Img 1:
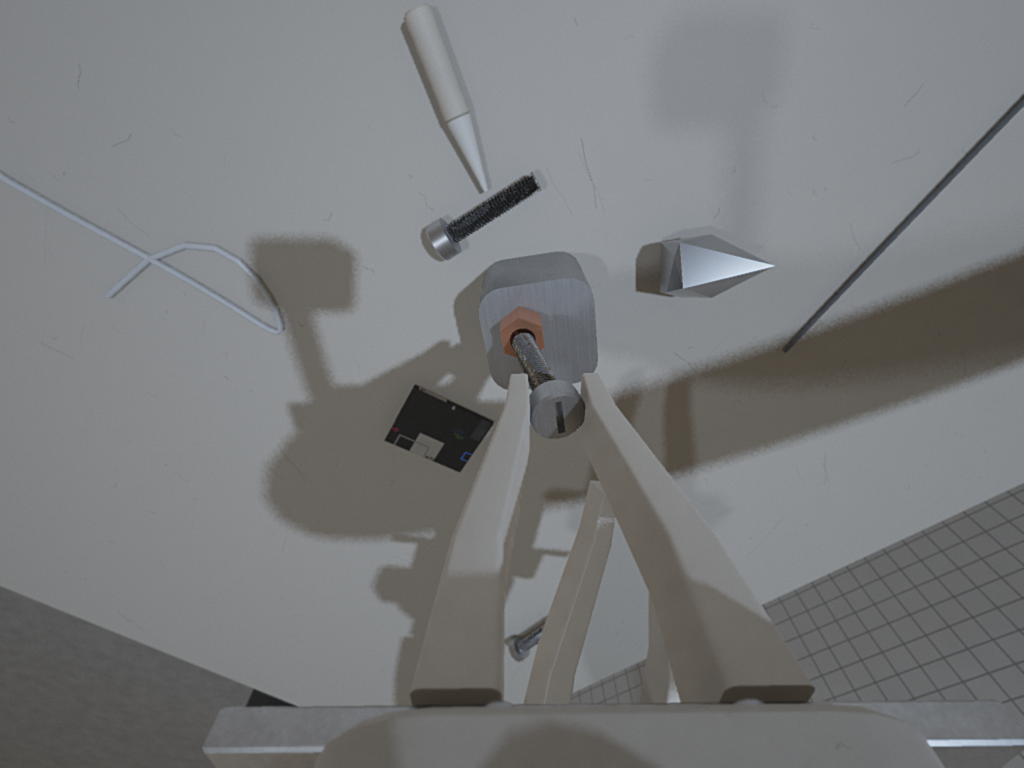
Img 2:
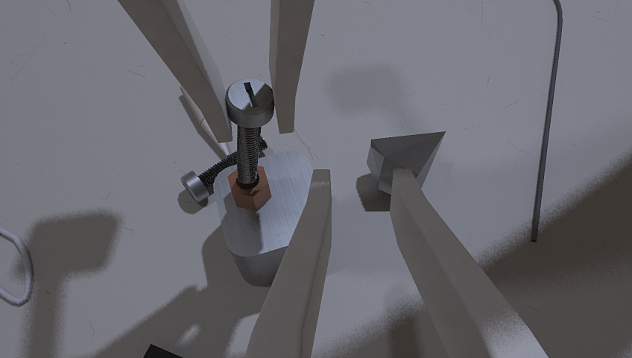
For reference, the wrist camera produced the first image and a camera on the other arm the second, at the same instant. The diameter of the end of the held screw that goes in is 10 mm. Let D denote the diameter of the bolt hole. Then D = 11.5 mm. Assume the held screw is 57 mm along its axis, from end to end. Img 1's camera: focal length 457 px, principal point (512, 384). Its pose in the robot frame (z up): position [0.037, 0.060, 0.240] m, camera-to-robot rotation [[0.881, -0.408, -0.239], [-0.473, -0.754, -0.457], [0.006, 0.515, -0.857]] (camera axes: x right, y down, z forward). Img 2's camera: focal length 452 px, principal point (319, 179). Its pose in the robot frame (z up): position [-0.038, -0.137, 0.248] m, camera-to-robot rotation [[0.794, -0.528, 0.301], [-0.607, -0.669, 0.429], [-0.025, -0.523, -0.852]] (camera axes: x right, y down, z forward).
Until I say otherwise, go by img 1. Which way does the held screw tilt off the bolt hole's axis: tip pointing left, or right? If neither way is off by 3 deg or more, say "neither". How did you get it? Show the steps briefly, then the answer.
Tip at (523, 342)
50 mm back along its center line: (553, 405)
If it were straight, that would be at (527, 407)
The difference has a component of 27.0 px right
At about 2.93 px/mm, that's 27.0 / 2.93 = 9.2 mm
Its rear end leans asin(9.2 / 50) = 11° that way, so its tip points left
Final answer: left
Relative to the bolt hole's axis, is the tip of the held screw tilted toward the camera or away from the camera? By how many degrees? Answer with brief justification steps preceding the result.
Tip at (523, 342)
50 mm back along its center line: (553, 405)
If it were straight, that would be at (527, 407)
The difference has a component of 1.7 px away from the camera
At about 2.43 px/mm, that's 1.7 / 2.43 = 0.7 mm
Its rear end leans asin(0.7 / 50) = 1° that way, so its tip points toward the camera
Final answer: toward, 1 deg
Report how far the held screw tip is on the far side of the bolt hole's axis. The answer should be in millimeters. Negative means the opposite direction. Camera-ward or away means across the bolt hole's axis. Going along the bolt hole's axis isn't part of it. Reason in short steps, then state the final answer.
Img 1: tip at (523, 342), bolt hole at (522, 340)
Img 2: tip at (246, 176), bolt hole at (247, 179)
Let g be the gap along the axis, d the offset away from img 1's camera, and s the offset to the right in img 1
s ≈ 0.1 mm
In img 1 it looks 1.1 mm out along the axis: 0.43 g + 0.9 d = 1.1
In img 2 it looks 1.8 mm out along the axis: 0.55 g - 0.83 d - 0.09 s = 1.8
Solving: g = 3.0 mm, d = -0.2 mm
Final answer: -0.2
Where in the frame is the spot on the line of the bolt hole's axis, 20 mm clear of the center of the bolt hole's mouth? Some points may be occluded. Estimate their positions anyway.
(524, 361)
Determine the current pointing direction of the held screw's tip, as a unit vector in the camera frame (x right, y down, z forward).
[-0.19, -0.51, 0.84]
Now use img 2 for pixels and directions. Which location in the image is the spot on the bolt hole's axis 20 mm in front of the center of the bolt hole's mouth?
(240, 156)
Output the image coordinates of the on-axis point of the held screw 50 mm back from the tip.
(250, 107)
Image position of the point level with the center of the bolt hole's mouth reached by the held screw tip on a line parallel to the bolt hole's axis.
(247, 179)
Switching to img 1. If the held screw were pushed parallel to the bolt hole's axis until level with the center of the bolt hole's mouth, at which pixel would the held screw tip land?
(522, 339)
